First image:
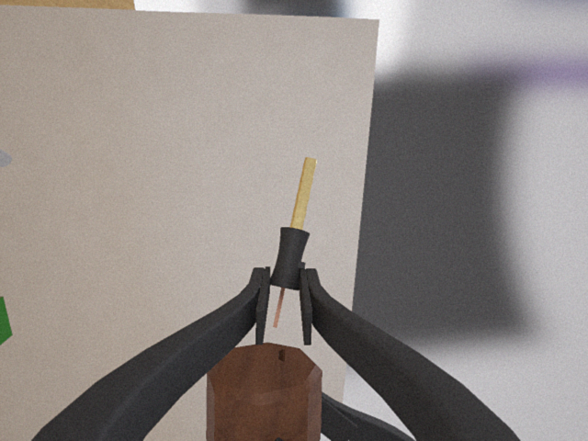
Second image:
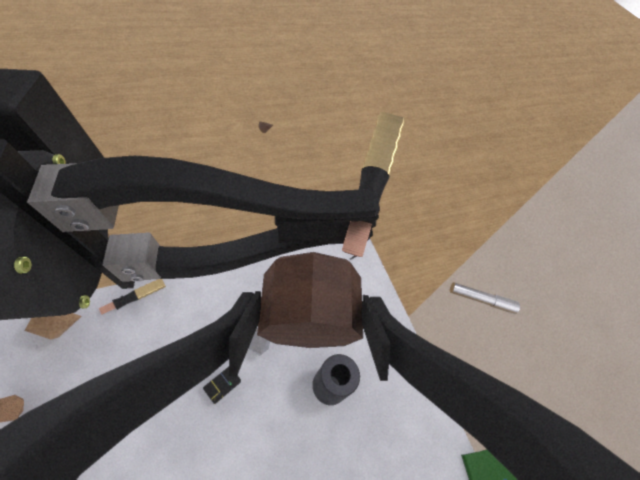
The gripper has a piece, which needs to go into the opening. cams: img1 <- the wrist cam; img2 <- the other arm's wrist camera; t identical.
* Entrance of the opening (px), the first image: (281, 355)
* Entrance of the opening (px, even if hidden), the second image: (330, 265)
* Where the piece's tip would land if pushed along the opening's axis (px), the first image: (274, 344)

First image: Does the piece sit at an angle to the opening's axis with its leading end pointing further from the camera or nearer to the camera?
Nearer

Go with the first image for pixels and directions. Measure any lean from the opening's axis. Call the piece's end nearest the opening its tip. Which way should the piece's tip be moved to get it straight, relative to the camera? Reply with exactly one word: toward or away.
away
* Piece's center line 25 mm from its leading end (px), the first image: (289, 258)
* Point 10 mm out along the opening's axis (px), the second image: (330, 241)

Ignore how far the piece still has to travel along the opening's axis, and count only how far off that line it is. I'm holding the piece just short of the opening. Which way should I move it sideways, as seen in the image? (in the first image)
Right.

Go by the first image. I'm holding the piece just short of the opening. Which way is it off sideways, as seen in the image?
Left.
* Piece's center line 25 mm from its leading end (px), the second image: (368, 197)

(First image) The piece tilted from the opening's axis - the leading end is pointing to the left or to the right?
Left

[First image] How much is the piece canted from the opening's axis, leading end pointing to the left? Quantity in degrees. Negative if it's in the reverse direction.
11.3
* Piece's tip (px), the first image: (274, 326)
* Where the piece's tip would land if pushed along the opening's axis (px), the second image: (352, 269)
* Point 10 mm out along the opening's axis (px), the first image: (282, 325)
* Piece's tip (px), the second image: (351, 254)

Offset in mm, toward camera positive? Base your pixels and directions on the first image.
-8.5 mm

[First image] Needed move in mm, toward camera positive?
8.5 mm
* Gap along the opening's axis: 6.4 mm

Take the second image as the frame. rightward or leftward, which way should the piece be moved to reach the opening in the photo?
leftward

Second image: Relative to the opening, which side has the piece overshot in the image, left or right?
Right
